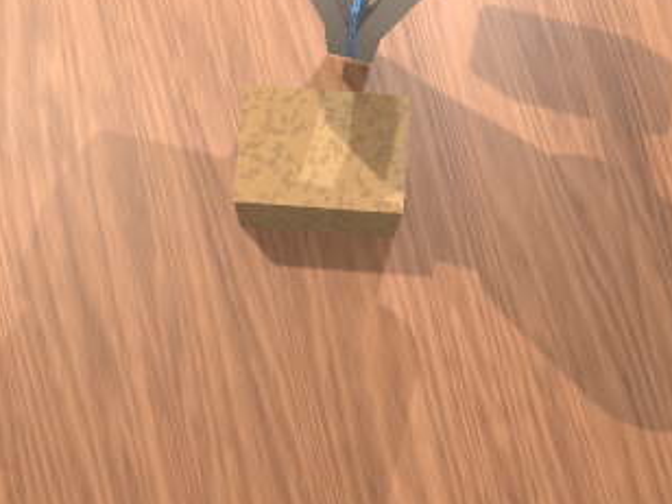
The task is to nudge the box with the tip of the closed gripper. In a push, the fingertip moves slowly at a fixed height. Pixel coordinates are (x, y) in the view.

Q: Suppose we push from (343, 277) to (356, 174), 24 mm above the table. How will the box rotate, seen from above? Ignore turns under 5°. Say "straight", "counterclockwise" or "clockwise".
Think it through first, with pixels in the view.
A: In the view, it goes mostly up.
The center of mass is at (321, 163). Projected to the push's height, it's at (322, 152).
The push's line passes right of the center of mass.
Pushing up, right of the center of mass, turns it counterclockwise.
Answer: counterclockwise
